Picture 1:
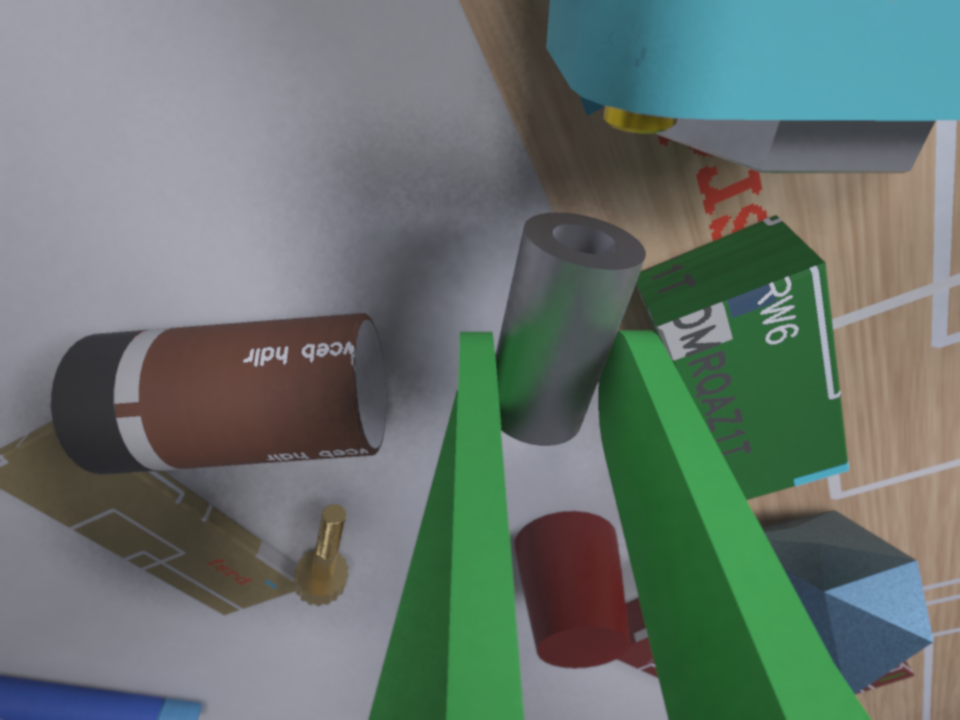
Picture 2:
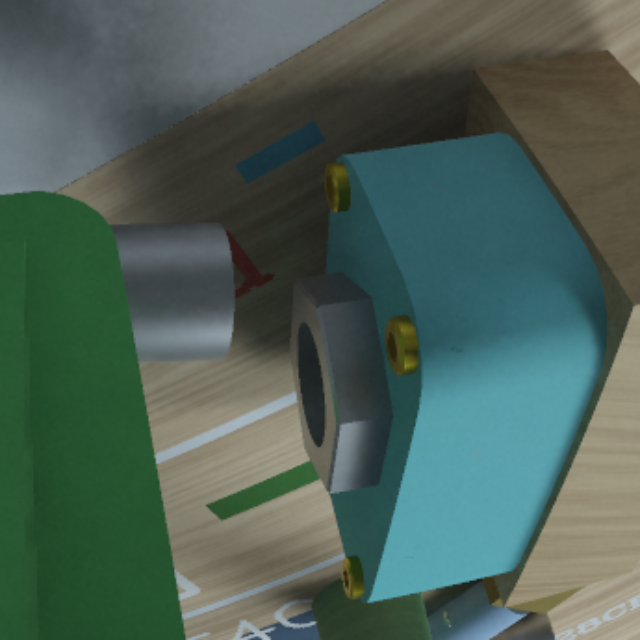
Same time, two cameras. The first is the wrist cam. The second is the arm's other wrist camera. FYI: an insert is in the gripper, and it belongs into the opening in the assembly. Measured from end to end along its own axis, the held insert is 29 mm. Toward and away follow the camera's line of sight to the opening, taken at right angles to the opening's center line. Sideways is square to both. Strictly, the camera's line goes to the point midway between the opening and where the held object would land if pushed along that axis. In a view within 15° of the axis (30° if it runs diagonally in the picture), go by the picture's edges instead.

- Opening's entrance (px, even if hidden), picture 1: (777, 134)
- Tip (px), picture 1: (584, 238)
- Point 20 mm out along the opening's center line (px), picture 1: (725, 288)
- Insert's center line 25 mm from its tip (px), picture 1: (539, 391)
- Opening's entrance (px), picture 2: (310, 384)
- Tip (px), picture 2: (218, 291)
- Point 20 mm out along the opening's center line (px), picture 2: (153, 406)
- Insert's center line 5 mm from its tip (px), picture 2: (173, 292)
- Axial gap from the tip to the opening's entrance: 1.2 cm
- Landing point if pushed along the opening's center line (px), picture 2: (323, 276)
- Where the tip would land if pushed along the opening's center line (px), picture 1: (599, 138)

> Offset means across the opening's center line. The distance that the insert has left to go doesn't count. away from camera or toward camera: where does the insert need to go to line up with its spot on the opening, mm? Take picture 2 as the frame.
away from camera, 16 mm

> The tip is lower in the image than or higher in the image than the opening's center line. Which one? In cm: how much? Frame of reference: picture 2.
Higher, 1.3 cm

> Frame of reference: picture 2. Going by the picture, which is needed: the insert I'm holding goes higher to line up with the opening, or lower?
lower

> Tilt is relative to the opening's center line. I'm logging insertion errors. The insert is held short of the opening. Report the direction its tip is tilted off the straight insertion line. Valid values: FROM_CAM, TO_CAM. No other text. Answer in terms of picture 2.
FROM_CAM

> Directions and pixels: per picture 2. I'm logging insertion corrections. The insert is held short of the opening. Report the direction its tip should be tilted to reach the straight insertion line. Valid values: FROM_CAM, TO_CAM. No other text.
TO_CAM

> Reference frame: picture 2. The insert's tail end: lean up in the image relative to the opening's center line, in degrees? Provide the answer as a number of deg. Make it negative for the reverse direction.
5

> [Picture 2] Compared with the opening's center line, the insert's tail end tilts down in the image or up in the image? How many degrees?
Up, 5 degrees

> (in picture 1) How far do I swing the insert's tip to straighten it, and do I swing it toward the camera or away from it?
4°, toward the camera

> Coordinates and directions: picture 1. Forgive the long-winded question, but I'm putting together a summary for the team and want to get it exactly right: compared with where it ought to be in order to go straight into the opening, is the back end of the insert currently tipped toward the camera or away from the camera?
Toward
